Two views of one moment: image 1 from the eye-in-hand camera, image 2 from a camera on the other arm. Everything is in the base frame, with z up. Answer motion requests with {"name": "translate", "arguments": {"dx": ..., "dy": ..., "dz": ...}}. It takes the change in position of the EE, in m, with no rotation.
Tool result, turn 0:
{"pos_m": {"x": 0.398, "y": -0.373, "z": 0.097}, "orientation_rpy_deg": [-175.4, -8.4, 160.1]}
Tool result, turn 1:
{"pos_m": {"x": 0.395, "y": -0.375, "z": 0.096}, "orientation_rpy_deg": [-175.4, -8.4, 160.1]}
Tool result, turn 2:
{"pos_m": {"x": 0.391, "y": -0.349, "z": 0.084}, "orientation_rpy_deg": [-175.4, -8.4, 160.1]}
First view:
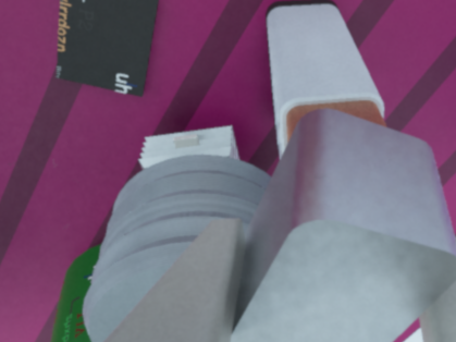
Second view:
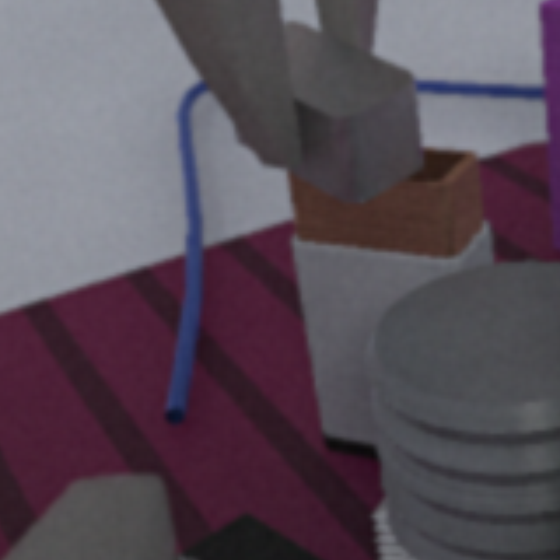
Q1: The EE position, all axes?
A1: {"x": 0.391, "y": -0.349, "z": 0.084}
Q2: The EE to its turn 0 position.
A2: {"name": "translate", "arguments": {"dx": 0.007, "dy": -0.024, "dz": 0.013}}
